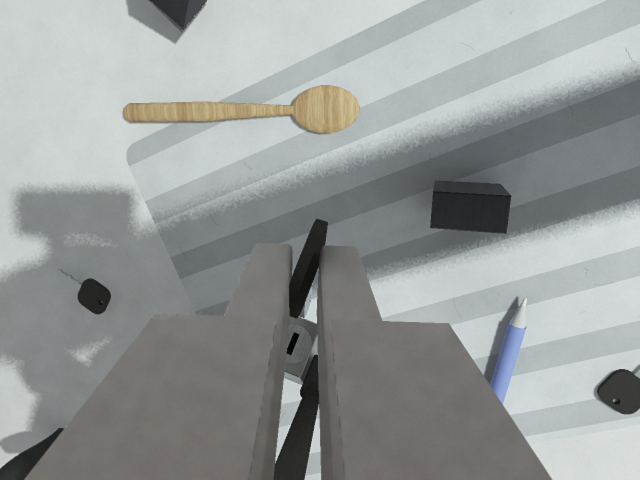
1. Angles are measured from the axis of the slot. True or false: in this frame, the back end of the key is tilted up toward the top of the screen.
True
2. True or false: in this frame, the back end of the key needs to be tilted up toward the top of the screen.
False
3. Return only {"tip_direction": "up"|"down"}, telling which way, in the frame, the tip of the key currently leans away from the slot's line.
{"tip_direction": "down"}
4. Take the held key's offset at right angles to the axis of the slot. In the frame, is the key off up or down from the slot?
up
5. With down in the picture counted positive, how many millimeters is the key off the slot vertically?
-9.9 mm
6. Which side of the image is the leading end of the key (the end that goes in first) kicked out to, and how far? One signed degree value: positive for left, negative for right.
3°
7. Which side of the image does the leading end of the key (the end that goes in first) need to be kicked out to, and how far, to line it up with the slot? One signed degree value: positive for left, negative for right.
-3°
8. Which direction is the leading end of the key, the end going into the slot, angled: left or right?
left
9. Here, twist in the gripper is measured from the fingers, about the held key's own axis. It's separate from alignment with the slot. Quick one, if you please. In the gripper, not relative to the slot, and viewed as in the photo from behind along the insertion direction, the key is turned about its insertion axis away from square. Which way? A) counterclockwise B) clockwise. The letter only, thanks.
B
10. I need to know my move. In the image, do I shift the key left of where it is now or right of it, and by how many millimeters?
Left of it, 4.8 mm
